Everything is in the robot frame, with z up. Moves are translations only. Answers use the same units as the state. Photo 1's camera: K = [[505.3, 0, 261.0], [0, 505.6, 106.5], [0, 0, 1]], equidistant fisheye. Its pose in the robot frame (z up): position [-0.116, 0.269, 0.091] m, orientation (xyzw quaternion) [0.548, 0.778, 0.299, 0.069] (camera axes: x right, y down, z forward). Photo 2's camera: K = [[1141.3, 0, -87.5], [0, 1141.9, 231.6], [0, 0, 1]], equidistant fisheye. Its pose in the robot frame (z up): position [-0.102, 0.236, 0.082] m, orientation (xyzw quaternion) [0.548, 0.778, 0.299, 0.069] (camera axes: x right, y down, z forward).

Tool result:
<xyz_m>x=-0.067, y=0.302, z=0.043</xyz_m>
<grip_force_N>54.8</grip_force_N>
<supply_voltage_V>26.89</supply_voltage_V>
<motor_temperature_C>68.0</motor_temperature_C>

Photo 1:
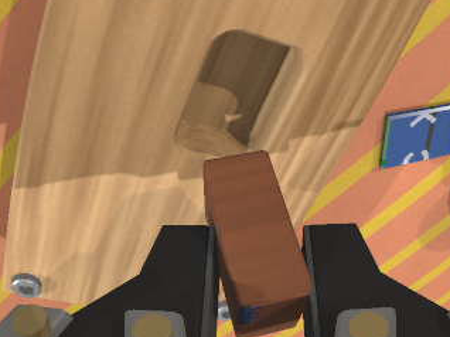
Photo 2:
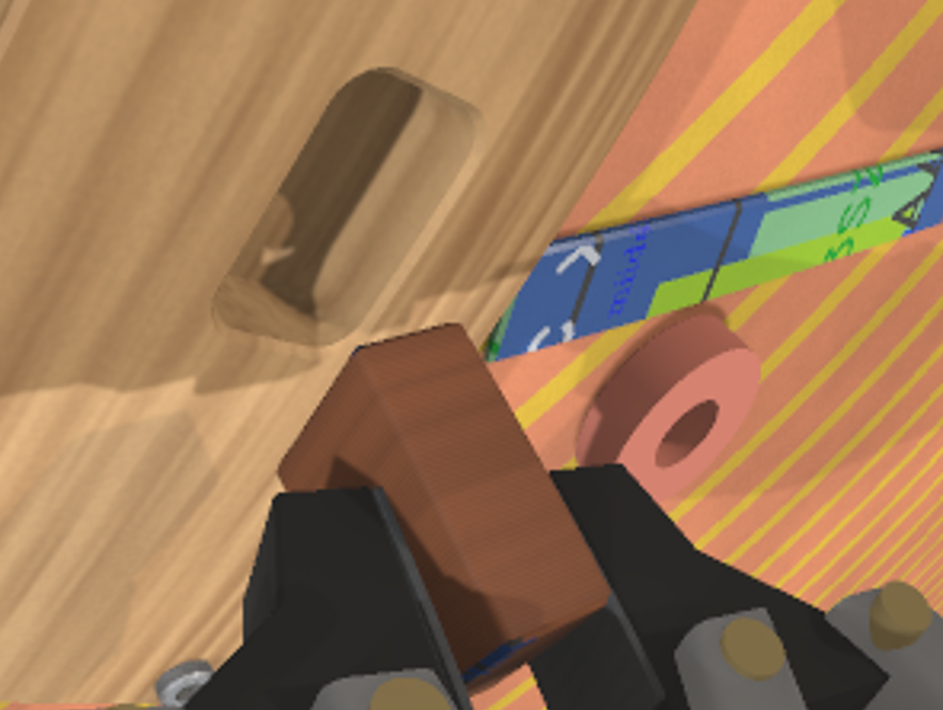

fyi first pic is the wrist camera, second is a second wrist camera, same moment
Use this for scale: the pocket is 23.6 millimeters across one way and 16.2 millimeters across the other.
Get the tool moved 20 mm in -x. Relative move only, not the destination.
x=-0.020, y=0.000, z=0.000
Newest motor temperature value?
68.0 C
